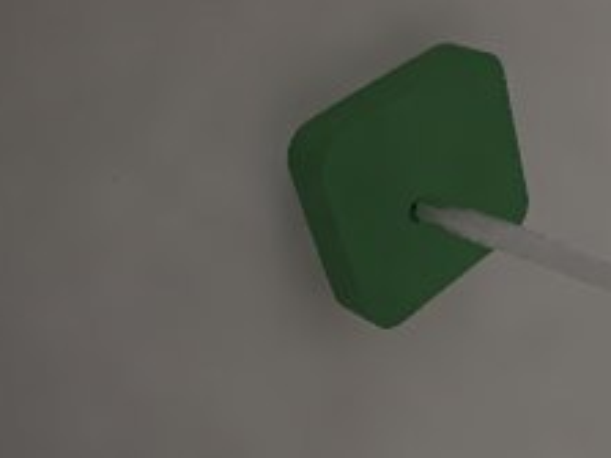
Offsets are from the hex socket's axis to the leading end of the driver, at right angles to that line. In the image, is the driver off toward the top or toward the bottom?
Top
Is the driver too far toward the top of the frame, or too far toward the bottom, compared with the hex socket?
Too far toward the top
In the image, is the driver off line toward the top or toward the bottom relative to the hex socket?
Toward the top
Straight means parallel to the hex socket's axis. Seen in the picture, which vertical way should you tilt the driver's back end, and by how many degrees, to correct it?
Down, 1.7°
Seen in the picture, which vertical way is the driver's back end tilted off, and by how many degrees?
Up, 1.7°
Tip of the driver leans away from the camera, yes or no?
Yes
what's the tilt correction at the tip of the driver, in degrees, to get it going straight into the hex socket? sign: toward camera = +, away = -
+1.6°
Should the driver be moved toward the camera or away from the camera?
away from the camera
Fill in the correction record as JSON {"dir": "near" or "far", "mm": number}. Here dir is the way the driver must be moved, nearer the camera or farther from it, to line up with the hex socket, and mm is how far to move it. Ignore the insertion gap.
{"dir": "far", "mm": 8.0}
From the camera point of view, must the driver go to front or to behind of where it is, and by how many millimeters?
To behind, 8.0 mm
